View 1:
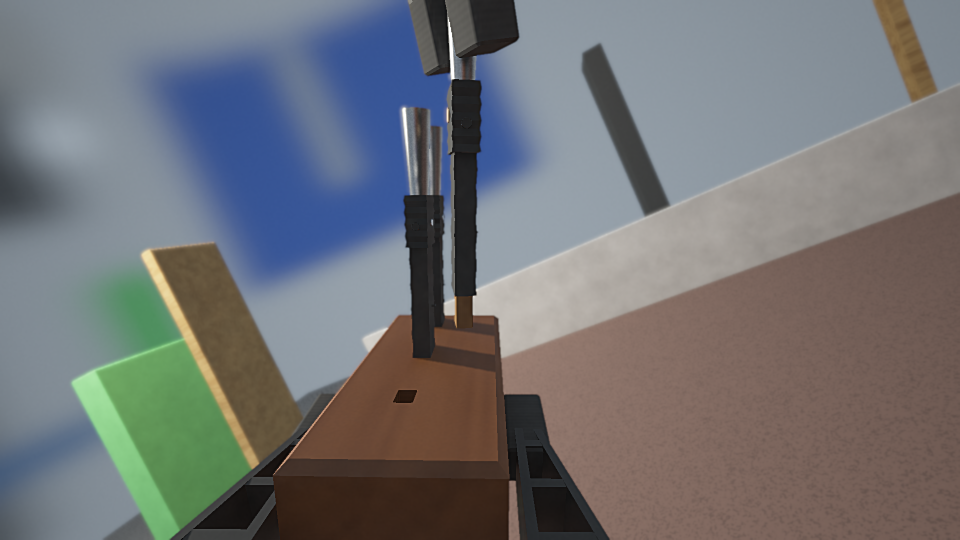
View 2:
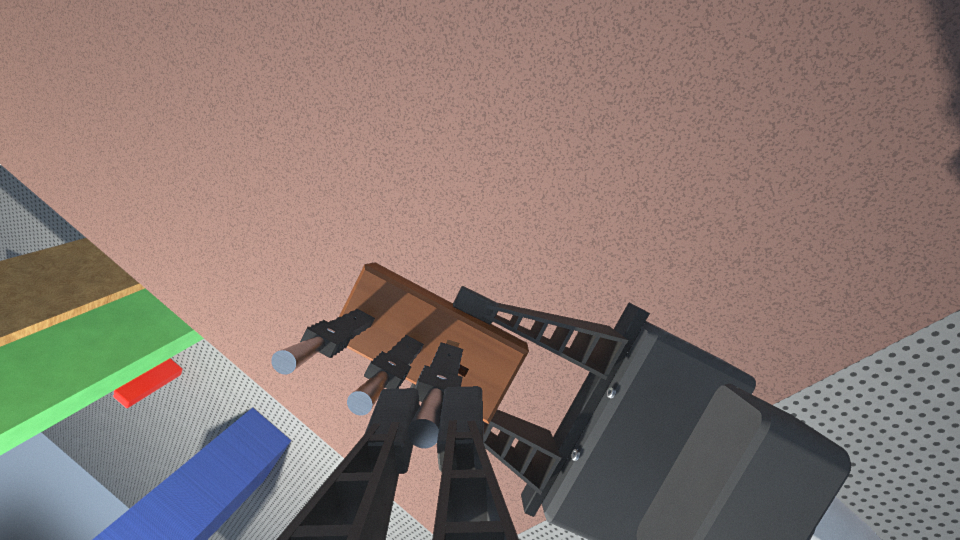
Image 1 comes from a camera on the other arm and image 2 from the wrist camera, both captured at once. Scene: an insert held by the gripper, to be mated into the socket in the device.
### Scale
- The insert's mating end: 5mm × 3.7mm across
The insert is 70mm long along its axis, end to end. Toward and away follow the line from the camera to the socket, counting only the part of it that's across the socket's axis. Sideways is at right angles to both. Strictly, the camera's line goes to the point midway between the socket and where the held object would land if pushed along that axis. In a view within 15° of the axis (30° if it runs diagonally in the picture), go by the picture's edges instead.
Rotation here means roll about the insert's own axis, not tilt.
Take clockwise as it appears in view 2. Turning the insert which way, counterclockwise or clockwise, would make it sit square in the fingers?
Counterclockwise

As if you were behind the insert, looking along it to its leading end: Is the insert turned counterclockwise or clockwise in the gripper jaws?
Clockwise

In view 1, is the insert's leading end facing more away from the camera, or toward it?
Away
